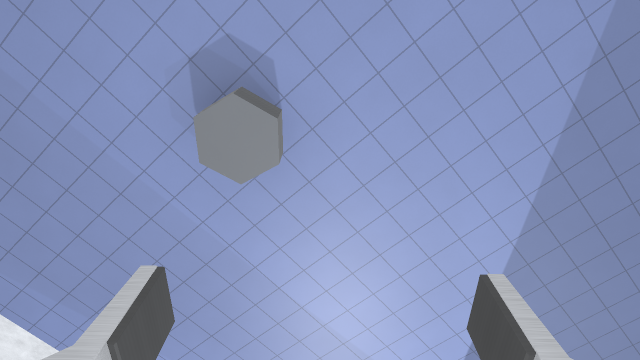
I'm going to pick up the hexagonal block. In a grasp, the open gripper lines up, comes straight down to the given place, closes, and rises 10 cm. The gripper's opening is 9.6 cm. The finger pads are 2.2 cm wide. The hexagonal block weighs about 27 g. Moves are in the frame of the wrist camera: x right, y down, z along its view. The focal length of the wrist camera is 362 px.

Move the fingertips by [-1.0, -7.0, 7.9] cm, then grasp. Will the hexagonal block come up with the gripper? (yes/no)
no

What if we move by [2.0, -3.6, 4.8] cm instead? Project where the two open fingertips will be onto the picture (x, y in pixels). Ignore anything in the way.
[258, 181] and [471, 186]
